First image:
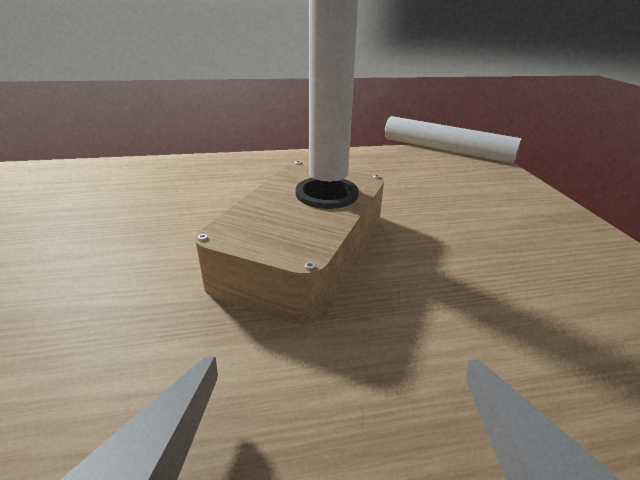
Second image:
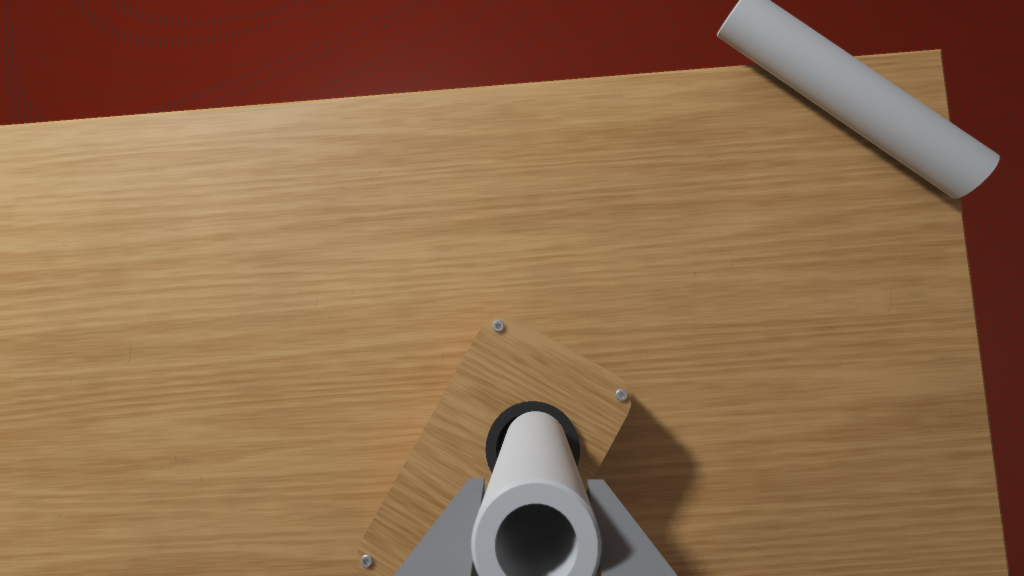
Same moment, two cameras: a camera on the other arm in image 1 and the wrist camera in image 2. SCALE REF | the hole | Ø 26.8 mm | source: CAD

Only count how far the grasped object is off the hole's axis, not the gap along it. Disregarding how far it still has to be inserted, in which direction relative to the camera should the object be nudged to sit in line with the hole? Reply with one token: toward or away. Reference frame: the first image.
toward
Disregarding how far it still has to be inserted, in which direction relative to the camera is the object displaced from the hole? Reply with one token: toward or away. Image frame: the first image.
away
